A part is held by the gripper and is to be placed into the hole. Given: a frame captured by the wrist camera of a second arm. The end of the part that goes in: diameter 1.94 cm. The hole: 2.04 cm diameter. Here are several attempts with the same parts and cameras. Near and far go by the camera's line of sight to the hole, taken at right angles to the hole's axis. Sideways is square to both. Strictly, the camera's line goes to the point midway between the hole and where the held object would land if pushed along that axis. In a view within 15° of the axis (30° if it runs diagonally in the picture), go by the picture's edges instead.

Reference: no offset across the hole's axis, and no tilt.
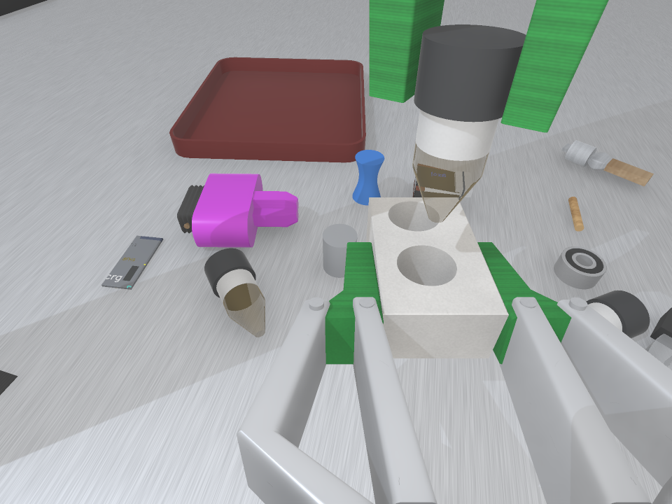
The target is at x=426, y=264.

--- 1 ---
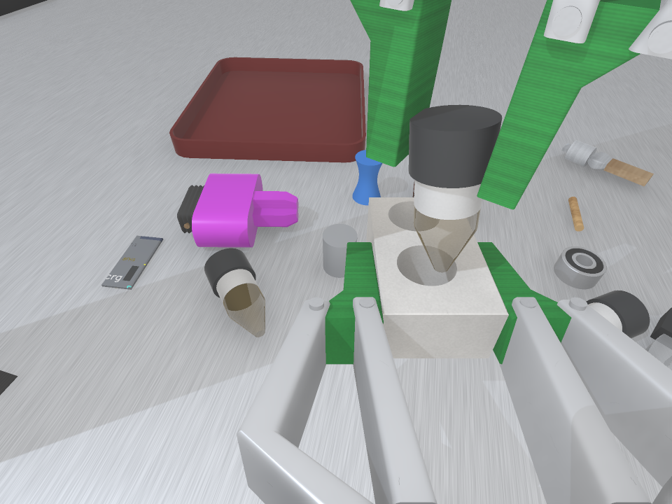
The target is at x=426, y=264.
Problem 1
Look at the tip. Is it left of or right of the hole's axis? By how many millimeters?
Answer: Right, 5 mm
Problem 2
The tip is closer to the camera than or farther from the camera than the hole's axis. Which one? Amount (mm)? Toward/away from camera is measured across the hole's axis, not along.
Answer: Closer, 1 mm
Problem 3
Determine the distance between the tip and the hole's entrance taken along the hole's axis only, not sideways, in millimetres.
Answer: 0 mm

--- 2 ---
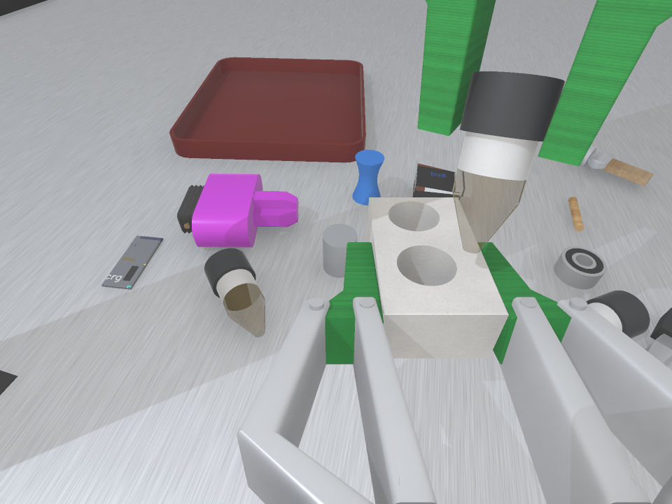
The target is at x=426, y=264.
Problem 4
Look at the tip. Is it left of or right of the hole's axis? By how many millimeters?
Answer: Right, 12 mm
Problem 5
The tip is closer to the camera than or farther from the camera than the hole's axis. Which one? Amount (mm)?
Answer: 0 mm
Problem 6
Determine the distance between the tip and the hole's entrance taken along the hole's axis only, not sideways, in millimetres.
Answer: 10 mm

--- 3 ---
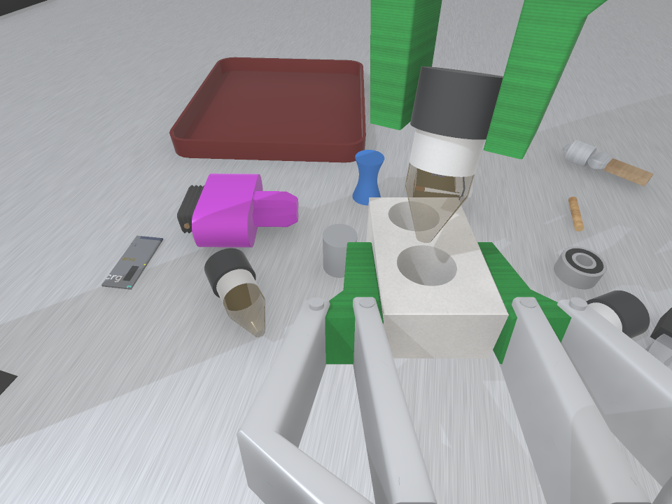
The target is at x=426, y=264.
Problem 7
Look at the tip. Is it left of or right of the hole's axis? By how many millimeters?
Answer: Left, 2 mm
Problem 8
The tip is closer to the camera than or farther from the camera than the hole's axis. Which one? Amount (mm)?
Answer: Farther, 1 mm
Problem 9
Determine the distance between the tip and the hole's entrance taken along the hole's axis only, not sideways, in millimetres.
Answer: 10 mm

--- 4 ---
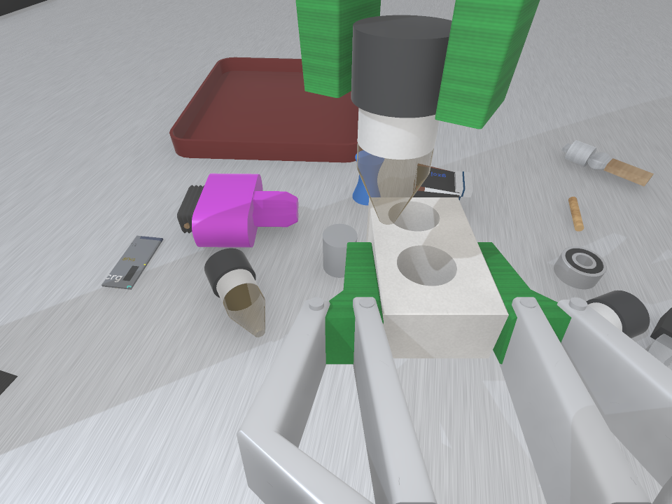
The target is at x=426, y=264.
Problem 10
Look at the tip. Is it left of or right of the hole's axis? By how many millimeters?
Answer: Left, 14 mm
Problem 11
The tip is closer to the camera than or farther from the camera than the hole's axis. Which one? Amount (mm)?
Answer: Closer, 8 mm
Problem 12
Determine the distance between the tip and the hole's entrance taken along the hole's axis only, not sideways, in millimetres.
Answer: 23 mm

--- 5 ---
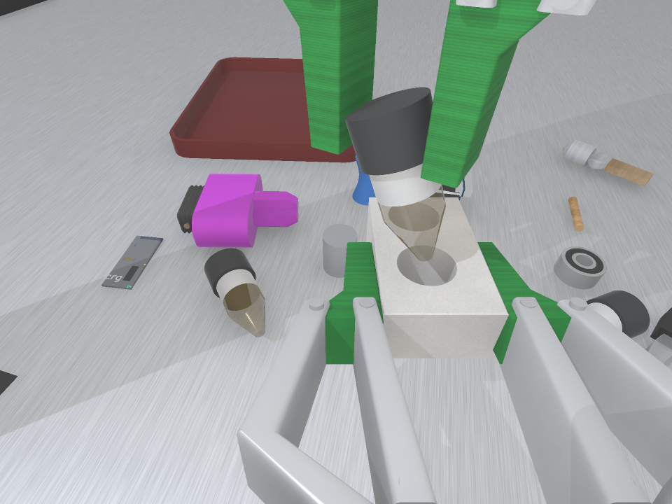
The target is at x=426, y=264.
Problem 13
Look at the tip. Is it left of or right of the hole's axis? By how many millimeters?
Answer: Left, 1 mm
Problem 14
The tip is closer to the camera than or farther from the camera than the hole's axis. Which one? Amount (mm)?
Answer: Closer, 3 mm
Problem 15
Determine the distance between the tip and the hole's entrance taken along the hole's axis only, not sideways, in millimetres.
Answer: 6 mm

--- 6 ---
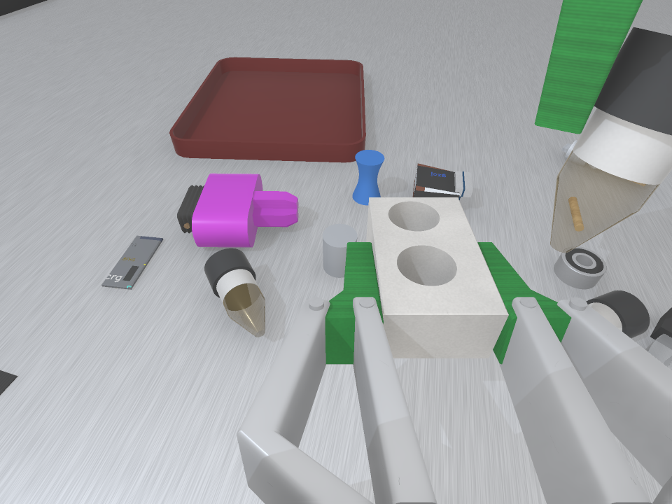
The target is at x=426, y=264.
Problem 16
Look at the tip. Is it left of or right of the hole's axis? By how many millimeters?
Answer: Right, 34 mm
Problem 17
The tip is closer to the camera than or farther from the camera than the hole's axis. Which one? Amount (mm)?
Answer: Closer, 1 mm
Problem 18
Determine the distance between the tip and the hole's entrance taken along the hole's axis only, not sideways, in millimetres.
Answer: 22 mm

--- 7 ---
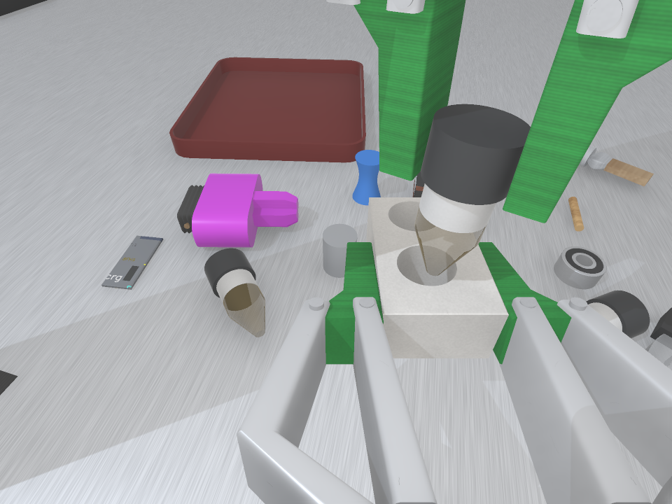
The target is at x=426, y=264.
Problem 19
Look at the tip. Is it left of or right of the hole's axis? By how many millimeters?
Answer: Right, 3 mm
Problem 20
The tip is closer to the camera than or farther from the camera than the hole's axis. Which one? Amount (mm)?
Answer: Closer, 5 mm
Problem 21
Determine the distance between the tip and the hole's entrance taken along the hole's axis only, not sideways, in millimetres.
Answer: 3 mm
